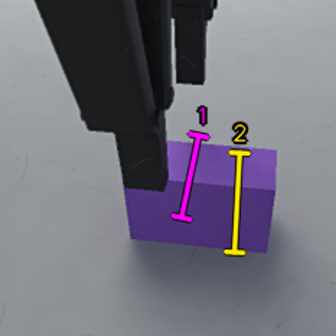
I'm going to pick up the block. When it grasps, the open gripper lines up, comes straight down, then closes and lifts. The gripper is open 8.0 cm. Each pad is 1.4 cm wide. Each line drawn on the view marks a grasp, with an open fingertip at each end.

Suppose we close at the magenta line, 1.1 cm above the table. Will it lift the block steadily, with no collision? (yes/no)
no
